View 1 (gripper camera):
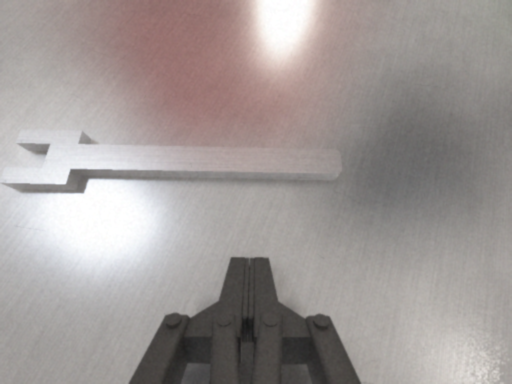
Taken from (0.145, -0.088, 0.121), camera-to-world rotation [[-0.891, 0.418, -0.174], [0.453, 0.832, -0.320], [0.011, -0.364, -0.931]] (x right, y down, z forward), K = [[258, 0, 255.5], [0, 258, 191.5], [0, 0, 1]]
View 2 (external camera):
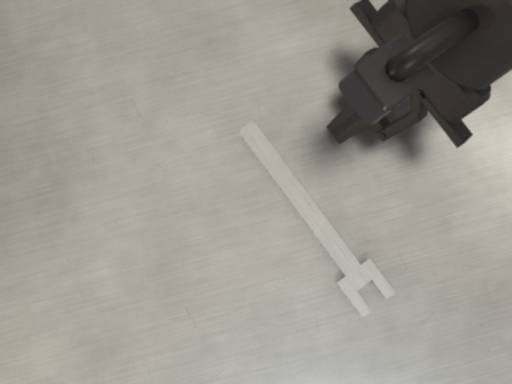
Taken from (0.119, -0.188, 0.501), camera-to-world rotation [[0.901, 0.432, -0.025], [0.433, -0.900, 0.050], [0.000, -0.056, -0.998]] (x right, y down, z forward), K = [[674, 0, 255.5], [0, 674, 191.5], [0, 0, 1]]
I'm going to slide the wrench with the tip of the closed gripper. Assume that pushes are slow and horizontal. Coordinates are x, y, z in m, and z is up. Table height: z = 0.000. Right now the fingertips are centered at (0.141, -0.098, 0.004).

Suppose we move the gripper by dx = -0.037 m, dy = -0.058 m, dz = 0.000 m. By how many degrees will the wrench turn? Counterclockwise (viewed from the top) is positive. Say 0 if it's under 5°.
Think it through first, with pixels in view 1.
The push goes from (249, 268) to (262, 134).
In view 1, it goes mostly up.
The center of mass is at (163, 161).
The push's line passes right of the center of mass.
Pushing up, right of the center of mass, turns it counterclockwise.
Answer: 18

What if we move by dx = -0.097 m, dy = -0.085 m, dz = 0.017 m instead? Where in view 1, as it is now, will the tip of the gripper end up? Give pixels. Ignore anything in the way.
(338, 38)

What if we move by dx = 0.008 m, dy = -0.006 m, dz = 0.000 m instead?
(227, 264)

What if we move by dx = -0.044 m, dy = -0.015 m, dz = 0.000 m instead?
(317, 196)

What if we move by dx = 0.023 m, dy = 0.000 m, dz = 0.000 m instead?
(201, 293)
